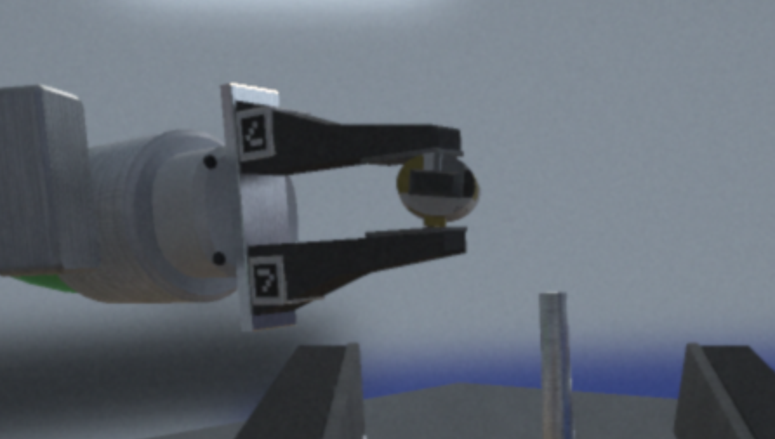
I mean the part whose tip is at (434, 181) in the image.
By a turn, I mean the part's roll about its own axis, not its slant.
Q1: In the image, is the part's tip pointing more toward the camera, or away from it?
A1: toward

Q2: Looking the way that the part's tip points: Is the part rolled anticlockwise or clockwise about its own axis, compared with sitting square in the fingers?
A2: anticlockwise

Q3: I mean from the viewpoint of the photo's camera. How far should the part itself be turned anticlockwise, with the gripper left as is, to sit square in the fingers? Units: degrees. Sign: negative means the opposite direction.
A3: 7
